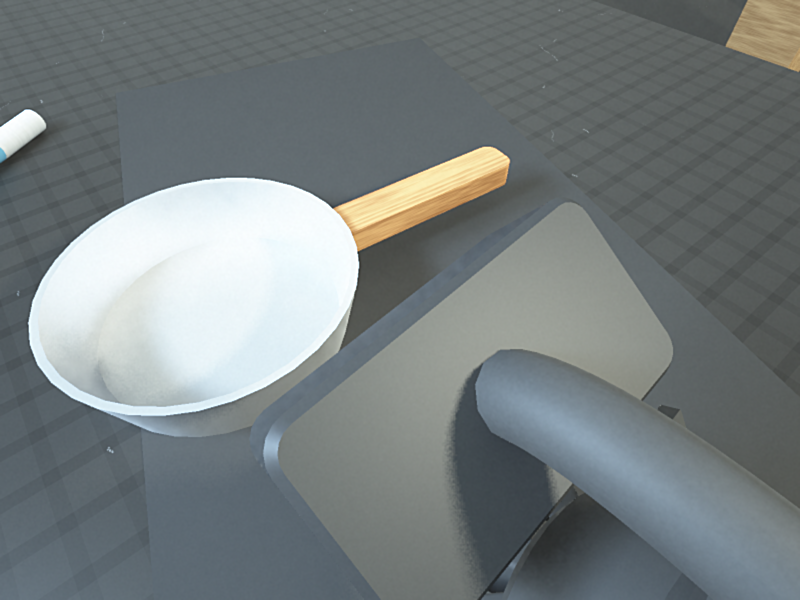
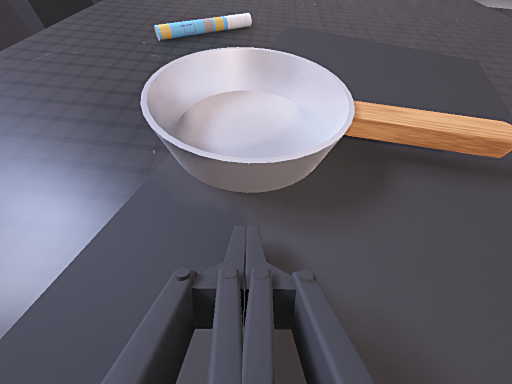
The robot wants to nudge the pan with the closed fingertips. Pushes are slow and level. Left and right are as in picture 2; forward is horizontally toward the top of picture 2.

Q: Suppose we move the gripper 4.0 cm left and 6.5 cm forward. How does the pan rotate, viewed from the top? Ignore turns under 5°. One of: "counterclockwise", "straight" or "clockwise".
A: clockwise

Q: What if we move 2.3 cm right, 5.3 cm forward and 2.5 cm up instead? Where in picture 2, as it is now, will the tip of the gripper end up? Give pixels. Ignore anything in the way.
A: [288, 139]

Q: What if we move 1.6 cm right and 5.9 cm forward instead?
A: [271, 161]

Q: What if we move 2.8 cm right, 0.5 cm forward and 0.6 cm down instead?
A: [295, 237]

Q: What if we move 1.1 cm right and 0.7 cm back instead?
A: [267, 254]

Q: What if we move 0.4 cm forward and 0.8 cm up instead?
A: [246, 228]
